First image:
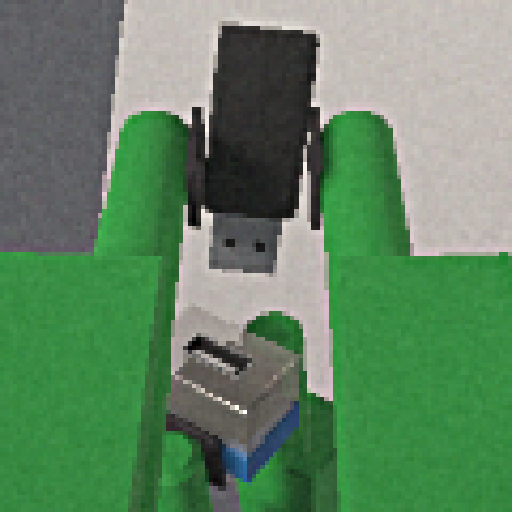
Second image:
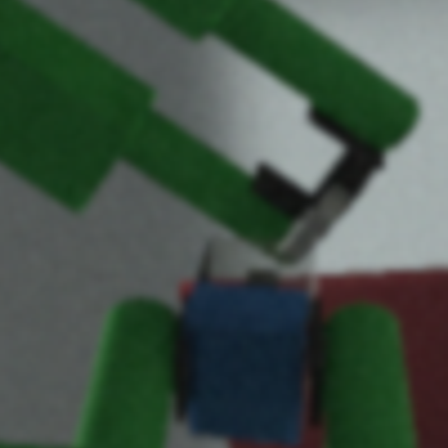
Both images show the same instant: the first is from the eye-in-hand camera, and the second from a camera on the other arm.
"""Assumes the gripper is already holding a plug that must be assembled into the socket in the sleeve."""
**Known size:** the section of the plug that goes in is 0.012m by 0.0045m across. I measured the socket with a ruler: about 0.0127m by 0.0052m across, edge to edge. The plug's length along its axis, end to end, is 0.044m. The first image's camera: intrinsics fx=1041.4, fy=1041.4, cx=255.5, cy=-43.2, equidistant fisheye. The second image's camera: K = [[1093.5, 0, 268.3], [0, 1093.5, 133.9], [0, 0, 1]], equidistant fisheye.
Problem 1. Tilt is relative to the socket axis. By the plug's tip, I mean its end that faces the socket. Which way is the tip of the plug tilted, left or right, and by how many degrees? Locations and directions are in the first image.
Left, 7 degrees

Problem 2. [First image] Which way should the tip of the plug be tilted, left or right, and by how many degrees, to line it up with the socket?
Right, 7 degrees

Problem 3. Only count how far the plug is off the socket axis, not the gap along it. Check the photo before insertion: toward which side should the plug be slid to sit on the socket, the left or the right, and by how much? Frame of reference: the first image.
The left, 5.0 mm

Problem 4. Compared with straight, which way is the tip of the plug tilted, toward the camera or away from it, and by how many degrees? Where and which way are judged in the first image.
Toward the camera, 11°

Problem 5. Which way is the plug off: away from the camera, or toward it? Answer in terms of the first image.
away

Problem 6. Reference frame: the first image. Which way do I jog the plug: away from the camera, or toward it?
toward

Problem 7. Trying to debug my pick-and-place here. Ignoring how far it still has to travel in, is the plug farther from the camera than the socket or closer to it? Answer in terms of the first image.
Farther

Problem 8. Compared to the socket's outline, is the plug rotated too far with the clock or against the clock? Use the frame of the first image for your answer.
against
